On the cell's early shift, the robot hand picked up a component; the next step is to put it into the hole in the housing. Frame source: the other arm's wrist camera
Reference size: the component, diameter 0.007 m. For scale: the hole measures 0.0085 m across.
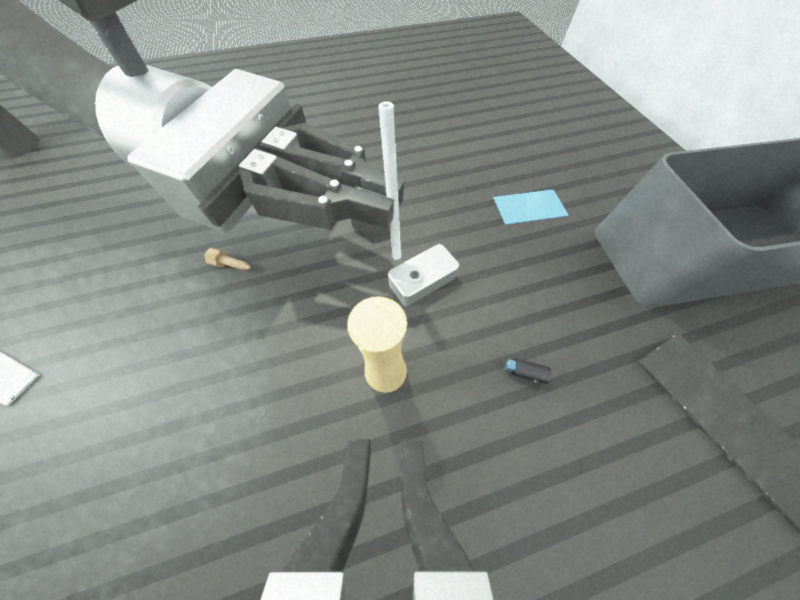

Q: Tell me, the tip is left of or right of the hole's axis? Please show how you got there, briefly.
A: Tip at [396, 256], hole at [414, 274]
Gap along the axis ≈ 1.0 mm
Pushed straight in, it lands at [396, 257]
Its miss has a component of 18.6 px left
Scale that way ≈ 1.22 px/mm
Offset = 18.6 / 1.22 = 15.2 mm
Final answer: Left
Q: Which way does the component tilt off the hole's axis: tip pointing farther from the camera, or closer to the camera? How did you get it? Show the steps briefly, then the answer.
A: If it were straight, the component would be seen about 36° from end-on
It's seen about 39° from end-on
Its rear end leans 39 - 36 = 3° farther from the camera, so its tip points closer to the camera
Final answer: Closer
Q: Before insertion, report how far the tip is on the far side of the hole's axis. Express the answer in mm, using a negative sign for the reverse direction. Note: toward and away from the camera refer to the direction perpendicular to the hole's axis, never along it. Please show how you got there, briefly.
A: Tip at [396, 256], hole at [414, 274]
Gap along the axis ≈ 1.0 mm
Pushed straight in, it lands at [396, 257]
Its miss has a component of 16.9 px farther from the camera
Scale that way ≈ 1.02 px/mm
Offset = 16.9 / 1.02 = 16.6 mm
Final answer: 16.6
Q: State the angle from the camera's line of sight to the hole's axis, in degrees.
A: 32
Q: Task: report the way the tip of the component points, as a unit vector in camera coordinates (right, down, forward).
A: [0.04, 0.51, 0.86]
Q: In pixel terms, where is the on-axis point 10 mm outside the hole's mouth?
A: [415, 267]
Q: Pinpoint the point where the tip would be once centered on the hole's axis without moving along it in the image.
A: [414, 274]
